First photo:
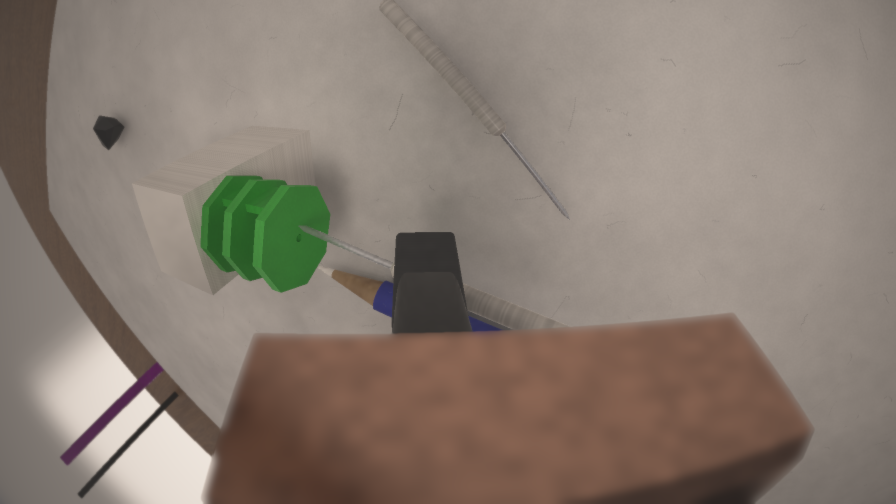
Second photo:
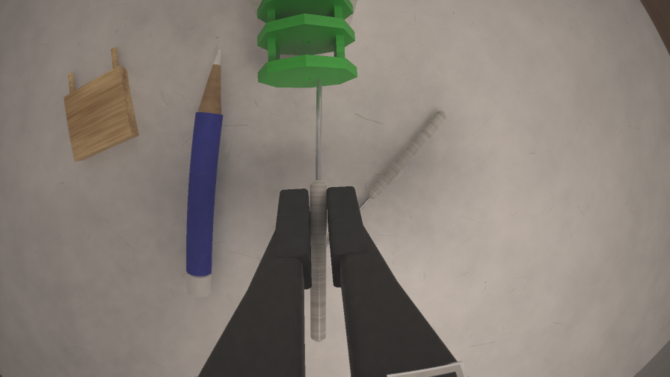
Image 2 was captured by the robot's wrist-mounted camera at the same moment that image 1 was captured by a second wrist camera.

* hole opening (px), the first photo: (299, 238)
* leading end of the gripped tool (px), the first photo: (298, 225)
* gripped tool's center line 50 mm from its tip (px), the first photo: (423, 279)
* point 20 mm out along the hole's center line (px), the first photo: (346, 250)
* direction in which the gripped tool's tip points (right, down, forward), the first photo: [-0.86, -0.34, 0.38]
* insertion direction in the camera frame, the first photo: [-0.92, -0.23, 0.31]
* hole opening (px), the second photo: (307, 78)
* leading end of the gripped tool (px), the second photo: (319, 79)
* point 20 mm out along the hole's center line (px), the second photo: (309, 129)
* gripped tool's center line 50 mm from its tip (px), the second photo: (318, 207)
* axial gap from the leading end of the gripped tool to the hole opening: 0.2 mm
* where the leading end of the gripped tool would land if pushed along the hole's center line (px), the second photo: (319, 78)
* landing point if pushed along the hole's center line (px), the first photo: (298, 225)
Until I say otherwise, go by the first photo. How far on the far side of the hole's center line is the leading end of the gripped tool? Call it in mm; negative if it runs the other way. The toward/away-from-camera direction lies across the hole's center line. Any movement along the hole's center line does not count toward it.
-2.2
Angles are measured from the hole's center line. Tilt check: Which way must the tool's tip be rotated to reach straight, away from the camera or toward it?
The tip must be rotated 4° toward the camera.
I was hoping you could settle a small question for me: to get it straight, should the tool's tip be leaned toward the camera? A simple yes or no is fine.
Yes
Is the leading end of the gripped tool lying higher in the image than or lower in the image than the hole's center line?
higher
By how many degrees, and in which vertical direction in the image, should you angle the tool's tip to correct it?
7° down
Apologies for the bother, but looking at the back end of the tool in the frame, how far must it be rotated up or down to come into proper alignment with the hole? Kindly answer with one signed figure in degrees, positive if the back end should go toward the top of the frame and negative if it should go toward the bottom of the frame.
+7°
